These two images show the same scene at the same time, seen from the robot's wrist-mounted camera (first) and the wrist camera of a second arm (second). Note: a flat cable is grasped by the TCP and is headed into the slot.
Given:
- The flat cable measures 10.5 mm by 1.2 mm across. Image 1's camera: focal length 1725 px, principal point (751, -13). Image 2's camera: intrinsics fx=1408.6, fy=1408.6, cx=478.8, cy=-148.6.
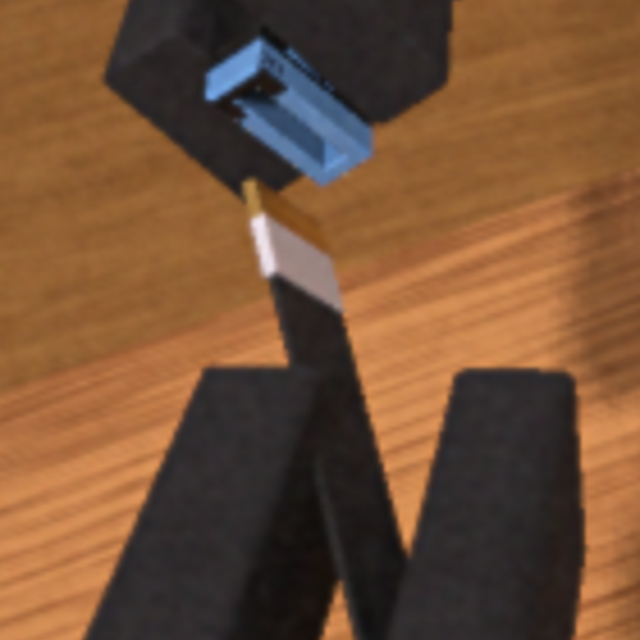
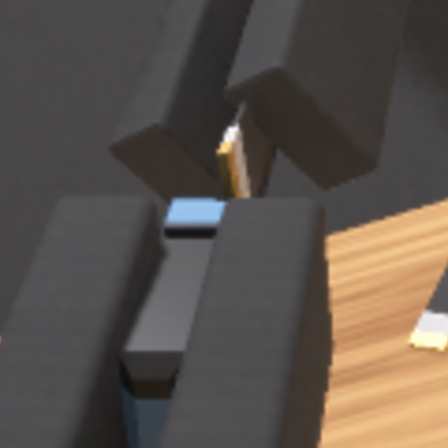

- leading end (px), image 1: (283, 204)
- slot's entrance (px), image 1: (291, 130)
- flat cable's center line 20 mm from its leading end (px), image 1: (330, 394)
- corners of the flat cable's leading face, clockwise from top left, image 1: (242, 184), (254, 177), (321, 222), (310, 229)
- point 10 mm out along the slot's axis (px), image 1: (287, 204)
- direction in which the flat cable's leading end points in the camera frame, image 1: [-0.36, -0.71, 0.60]
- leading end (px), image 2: (229, 199)
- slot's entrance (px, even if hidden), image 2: (211, 262)
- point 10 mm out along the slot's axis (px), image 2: (229, 204)
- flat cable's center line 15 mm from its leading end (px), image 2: (245, 156)
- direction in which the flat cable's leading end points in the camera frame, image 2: [0.05, 0.10, -0.99]
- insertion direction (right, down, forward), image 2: [-0.02, 0.36, -0.93]
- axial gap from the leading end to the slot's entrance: 10.3 mm
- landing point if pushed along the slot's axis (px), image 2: (211, 257)
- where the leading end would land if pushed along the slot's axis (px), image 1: (287, 127)
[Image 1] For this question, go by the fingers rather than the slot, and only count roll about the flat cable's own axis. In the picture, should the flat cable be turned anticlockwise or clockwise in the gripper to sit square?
clockwise
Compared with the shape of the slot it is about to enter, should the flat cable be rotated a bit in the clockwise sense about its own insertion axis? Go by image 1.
No
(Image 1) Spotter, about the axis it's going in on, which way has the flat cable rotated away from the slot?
Clockwise
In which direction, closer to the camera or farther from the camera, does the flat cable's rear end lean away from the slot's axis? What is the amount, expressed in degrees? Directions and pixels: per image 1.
8.4° farther
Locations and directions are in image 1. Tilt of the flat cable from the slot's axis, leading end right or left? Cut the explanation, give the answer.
left
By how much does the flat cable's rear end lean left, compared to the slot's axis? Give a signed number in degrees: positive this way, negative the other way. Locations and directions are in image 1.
-13.4
